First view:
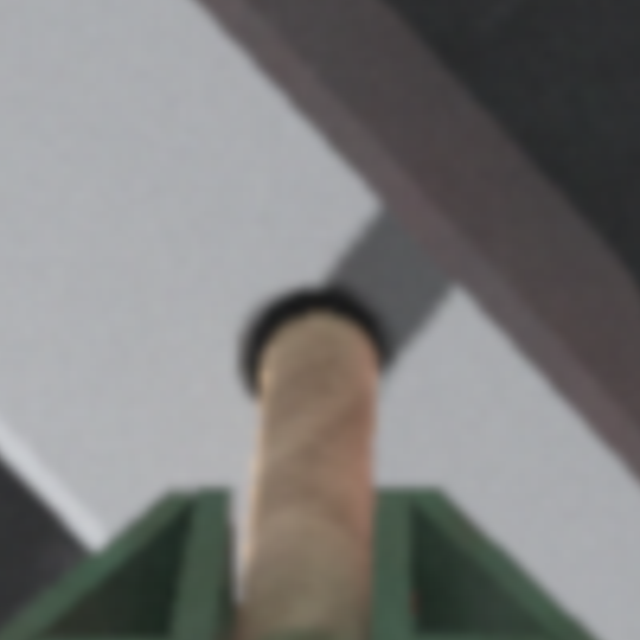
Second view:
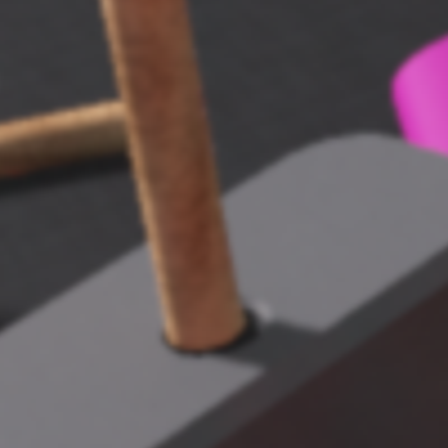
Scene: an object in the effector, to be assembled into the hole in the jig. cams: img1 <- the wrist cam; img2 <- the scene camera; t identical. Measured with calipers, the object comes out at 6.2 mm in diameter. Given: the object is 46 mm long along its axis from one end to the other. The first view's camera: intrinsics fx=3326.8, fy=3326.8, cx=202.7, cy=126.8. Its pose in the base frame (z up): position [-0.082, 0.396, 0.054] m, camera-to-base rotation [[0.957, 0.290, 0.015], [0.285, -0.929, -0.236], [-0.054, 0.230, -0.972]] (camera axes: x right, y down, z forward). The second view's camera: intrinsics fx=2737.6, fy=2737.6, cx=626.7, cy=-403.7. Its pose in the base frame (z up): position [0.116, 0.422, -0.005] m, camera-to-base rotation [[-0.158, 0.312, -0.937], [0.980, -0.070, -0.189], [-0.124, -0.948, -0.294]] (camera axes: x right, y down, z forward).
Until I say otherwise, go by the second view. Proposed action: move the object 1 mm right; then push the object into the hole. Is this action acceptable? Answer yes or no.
Yes. It's already straight, so go ahead.

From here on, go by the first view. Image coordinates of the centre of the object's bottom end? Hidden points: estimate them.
[320, 370]

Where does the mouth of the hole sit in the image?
[315, 355]

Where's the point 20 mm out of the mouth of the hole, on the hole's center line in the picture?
[307, 474]

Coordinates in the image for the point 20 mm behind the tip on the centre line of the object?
[313, 489]

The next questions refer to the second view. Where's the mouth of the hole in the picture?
[216, 326]

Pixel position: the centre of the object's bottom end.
[206, 327]

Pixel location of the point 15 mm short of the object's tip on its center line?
[175, 165]

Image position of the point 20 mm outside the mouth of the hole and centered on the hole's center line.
[174, 108]

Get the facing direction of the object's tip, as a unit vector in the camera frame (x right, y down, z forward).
[0.12, 0.95, 0.30]

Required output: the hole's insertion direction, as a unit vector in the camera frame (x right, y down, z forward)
[0.12, 0.95, 0.29]

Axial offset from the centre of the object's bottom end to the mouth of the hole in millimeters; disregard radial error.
0 mm

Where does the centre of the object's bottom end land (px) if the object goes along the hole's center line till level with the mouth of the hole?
[206, 329]

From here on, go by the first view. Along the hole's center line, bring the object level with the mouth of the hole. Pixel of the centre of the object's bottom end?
[320, 369]
